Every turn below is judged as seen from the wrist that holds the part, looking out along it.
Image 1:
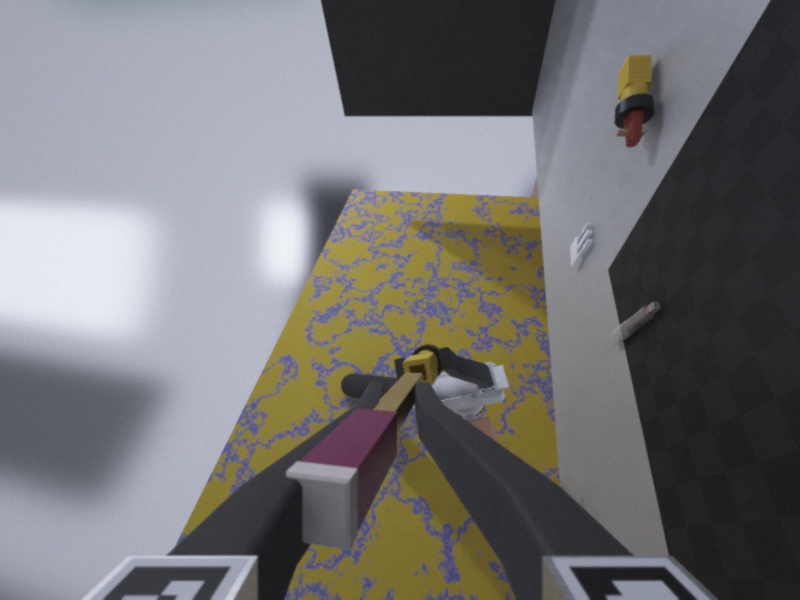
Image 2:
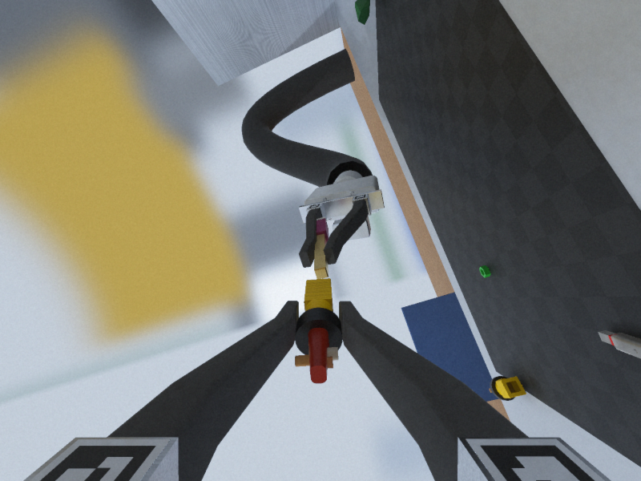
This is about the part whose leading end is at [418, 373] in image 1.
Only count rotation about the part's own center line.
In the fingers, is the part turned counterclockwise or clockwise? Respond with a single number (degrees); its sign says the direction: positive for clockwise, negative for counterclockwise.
-5
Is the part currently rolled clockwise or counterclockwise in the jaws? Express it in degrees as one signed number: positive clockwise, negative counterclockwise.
-5
